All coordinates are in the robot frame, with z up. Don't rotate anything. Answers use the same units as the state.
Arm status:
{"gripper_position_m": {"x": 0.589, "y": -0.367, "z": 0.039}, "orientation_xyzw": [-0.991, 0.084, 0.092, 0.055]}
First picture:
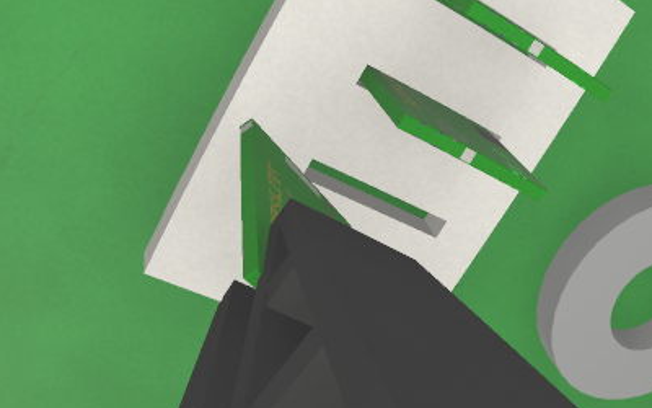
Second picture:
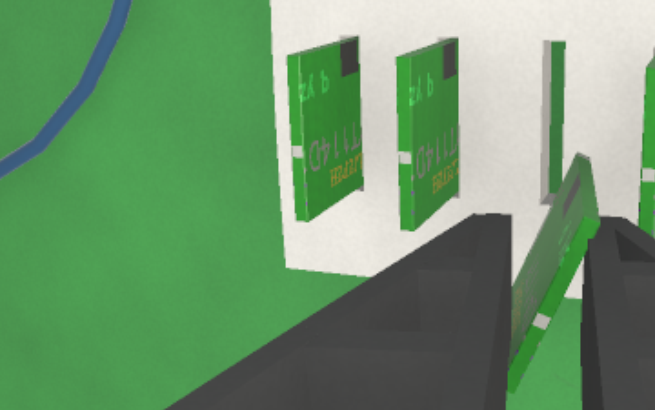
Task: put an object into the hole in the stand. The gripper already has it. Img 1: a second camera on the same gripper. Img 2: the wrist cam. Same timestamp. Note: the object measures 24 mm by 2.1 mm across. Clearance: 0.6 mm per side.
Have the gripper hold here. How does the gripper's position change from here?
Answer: {"x": 0.000, "y": 0.000, "z": 0.000}

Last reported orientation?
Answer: [-0.991, 0.084, 0.092, 0.055]
